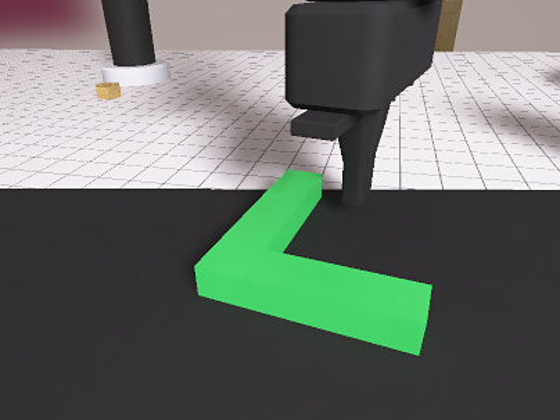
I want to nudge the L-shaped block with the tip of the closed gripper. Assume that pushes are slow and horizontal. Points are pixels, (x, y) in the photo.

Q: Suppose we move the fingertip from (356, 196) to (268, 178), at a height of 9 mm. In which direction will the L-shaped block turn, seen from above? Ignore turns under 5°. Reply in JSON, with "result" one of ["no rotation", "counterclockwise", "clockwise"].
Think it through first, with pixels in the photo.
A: In the photo, it goes mostly left.
The center of mass is at (290, 248).
The push's line passes above the center of mass.
Pushing left, above the center of mass, turns it counterclockwise.
Answer: {"result": "counterclockwise"}
